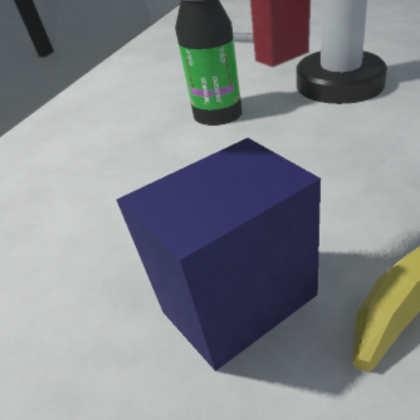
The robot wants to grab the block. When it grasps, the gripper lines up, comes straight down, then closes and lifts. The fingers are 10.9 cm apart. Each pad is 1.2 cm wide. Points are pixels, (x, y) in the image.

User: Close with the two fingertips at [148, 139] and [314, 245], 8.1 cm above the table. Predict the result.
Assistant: The fingers miss it, and close on air.
